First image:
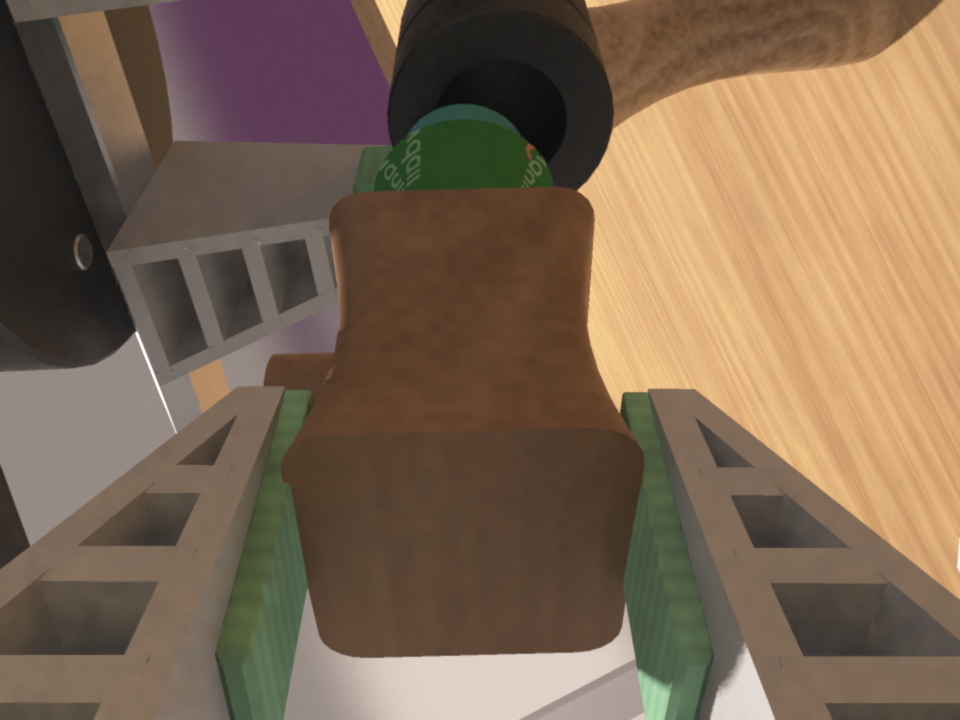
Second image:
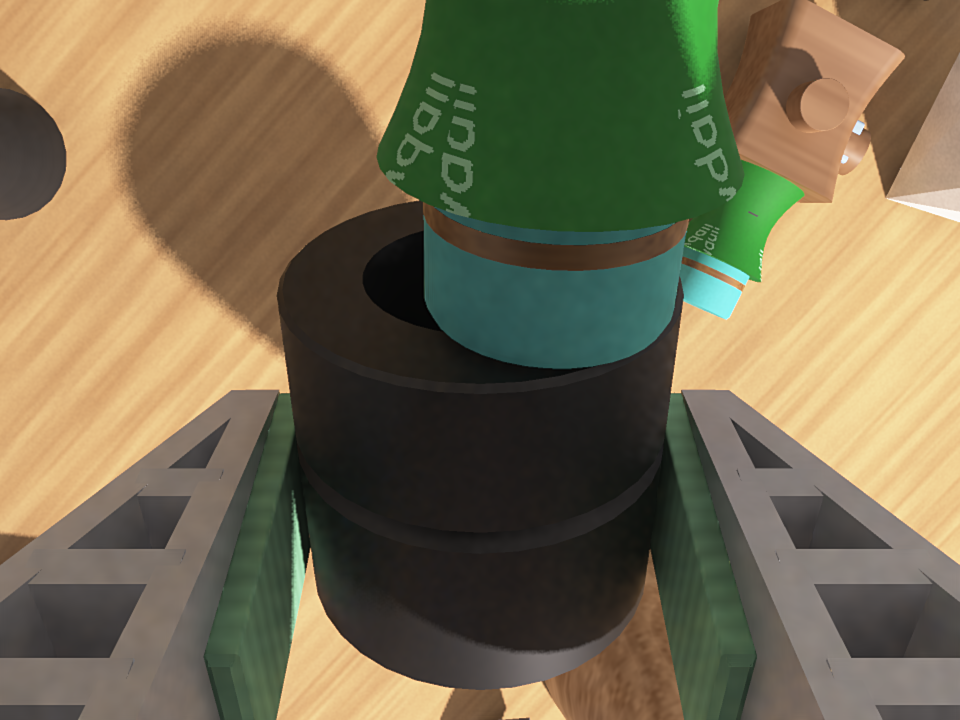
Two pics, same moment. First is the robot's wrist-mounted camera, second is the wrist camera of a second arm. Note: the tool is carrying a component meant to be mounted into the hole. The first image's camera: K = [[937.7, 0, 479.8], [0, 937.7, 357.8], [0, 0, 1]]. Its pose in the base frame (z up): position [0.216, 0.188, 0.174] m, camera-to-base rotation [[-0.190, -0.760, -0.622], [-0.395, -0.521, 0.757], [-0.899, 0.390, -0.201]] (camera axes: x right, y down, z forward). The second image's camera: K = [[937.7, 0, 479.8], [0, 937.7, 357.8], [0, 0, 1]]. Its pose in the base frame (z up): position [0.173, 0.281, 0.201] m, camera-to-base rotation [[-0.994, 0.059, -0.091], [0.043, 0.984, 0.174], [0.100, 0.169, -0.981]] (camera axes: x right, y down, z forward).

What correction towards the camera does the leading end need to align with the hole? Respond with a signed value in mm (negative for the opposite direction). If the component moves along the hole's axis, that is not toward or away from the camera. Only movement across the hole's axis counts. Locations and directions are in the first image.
4.5

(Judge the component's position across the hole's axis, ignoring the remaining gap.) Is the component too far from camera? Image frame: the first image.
Yes

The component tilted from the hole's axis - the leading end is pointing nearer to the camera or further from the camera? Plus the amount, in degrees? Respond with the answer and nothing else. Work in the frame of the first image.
2 degrees nearer

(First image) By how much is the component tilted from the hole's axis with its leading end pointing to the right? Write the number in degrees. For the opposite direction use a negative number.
0
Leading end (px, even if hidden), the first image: [463, 160]
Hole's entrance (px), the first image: [500, 123]
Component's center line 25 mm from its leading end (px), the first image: [464, 281]
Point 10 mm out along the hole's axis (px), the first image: [503, 163]
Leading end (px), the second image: [547, 304]
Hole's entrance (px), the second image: [480, 273]
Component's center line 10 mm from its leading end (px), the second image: [559, 150]
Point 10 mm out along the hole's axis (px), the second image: [480, 128]
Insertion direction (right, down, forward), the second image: [0.00, 0.84, 0.54]
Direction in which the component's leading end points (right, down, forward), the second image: [-0.03, 0.84, 0.54]
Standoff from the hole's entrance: 0.3 mm
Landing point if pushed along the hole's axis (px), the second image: [547, 308]
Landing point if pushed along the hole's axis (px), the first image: [463, 159]

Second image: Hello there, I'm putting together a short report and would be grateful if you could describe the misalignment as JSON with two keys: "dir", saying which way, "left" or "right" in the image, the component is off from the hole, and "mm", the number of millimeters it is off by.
{"dir": "right", "mm": 4.4}

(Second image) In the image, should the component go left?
Yes
